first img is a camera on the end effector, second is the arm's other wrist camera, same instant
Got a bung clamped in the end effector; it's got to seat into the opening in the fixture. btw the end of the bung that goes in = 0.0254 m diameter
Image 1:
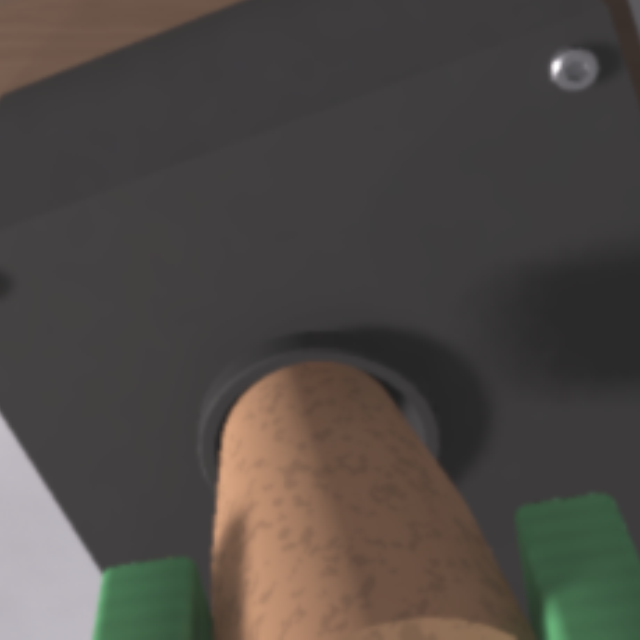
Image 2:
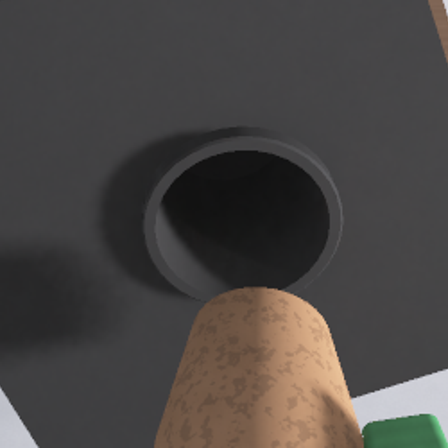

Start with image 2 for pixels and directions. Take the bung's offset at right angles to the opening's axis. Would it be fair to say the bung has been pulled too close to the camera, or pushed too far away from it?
pushed
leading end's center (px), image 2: [260, 339]
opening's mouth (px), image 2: [242, 227]
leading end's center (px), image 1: [311, 439]
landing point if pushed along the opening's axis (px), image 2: [252, 291]
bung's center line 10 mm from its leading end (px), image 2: [260, 402]
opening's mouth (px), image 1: [319, 449]
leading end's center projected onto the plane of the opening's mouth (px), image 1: [305, 374]
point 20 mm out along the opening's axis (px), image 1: [333, 603]
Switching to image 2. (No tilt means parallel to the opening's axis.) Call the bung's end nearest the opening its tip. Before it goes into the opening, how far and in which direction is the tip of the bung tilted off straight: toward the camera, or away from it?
4° toward the camera
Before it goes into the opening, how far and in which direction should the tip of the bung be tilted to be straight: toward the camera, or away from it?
4° away from the camera
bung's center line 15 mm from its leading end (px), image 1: [341, 551]
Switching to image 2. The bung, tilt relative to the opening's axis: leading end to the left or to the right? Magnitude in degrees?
8° right
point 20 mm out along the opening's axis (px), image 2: [259, 324]
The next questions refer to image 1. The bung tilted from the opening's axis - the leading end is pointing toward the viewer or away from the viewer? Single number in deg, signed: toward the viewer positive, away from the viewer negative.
-5
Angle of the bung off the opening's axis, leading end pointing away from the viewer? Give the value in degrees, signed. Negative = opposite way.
+5
